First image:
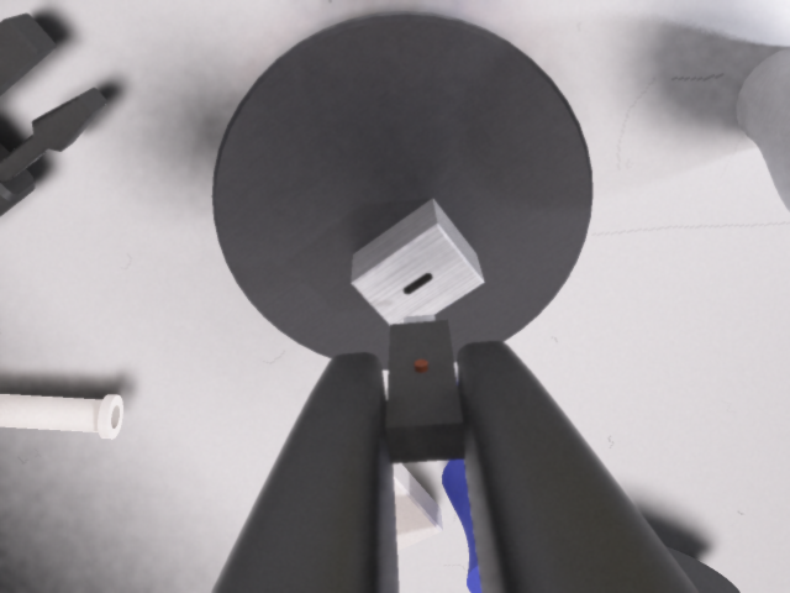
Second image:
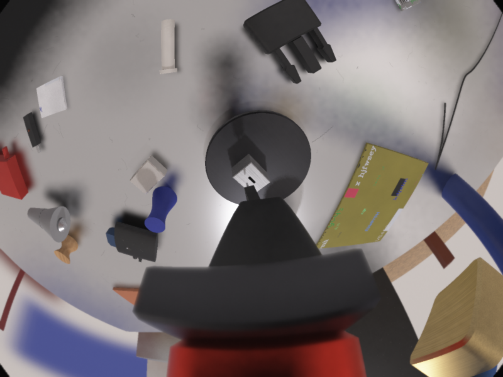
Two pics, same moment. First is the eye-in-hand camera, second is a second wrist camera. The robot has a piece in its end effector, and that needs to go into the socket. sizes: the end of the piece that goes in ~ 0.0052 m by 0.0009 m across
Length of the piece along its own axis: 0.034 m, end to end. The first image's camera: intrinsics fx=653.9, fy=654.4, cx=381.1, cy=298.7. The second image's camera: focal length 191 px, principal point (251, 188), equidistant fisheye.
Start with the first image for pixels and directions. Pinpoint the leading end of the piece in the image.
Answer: (419, 318)

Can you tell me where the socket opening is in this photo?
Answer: (417, 283)

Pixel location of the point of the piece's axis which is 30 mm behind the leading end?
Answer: (424, 421)

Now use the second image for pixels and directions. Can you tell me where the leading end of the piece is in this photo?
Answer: (247, 186)

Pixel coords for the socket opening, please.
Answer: (251, 180)

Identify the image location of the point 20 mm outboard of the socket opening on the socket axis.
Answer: (256, 202)

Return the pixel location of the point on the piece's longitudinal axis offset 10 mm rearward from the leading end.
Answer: (251, 196)

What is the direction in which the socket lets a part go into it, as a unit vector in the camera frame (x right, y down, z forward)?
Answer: [-0.12, -0.58, 0.81]

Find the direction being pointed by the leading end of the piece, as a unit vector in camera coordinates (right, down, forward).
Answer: [-0.24, -0.53, 0.81]

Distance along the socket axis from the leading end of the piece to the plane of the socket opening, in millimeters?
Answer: 5.7 mm

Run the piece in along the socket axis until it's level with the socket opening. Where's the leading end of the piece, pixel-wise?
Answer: (246, 180)

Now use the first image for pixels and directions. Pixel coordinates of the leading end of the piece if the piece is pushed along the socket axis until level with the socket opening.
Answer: (417, 300)

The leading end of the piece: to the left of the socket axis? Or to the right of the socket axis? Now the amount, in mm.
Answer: Left, 0.3 mm

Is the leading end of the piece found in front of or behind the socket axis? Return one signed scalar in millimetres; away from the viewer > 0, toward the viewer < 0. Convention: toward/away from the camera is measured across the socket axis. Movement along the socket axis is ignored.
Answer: 3.2

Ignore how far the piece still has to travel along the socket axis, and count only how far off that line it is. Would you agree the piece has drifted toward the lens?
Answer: No

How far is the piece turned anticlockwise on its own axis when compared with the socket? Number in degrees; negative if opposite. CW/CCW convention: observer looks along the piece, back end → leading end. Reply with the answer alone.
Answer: -32

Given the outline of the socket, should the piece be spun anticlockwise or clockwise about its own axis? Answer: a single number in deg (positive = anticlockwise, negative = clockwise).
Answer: 32

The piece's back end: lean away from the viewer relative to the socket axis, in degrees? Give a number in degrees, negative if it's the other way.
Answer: -7

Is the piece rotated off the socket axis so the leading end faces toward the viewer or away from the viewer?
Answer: Away

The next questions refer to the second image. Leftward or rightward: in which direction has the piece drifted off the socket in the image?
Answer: Leftward

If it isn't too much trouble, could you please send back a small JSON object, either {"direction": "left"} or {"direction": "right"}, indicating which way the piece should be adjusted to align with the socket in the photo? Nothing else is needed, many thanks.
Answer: {"direction": "right"}
